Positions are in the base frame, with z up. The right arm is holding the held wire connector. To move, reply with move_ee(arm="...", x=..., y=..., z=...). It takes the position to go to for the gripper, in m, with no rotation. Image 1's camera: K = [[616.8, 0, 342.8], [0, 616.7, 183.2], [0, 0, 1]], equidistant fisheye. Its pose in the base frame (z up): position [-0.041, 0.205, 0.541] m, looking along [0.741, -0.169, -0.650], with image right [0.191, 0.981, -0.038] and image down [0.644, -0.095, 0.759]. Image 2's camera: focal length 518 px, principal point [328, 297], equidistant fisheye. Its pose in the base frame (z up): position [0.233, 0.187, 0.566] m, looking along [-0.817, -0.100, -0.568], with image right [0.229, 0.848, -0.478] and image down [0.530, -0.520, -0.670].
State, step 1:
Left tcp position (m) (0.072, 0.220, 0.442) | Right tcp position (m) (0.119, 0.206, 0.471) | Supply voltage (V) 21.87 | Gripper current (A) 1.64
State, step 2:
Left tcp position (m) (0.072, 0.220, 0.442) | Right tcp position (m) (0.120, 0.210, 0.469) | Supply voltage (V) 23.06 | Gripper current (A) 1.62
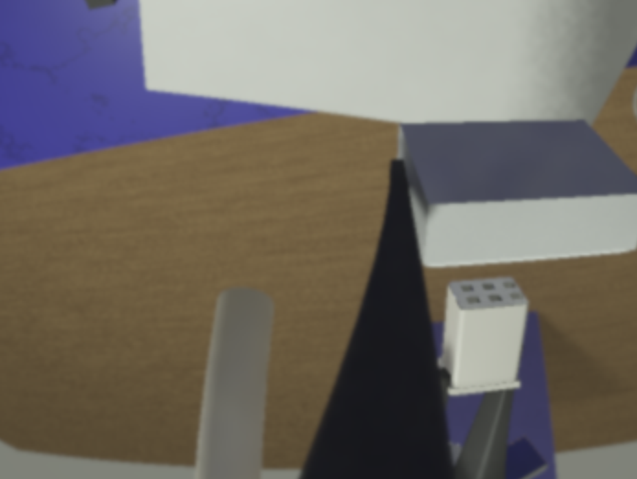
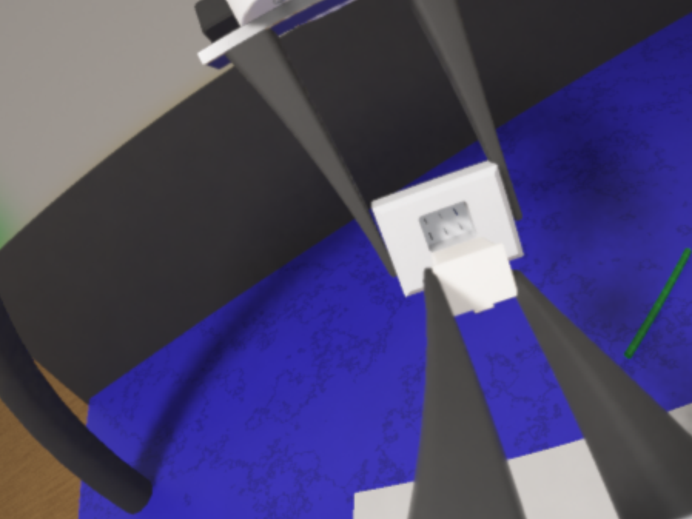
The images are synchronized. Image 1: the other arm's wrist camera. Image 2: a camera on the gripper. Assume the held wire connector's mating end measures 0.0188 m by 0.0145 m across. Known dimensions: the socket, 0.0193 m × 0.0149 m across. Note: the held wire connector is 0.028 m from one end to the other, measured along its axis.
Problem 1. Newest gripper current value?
1.62 A

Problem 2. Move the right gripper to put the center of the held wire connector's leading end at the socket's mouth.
move_ee(arm="right", x=0.094, y=0.216, z=0.467)

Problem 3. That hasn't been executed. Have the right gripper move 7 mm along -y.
move_ee(arm="right", x=0.120, y=0.203, z=0.469)
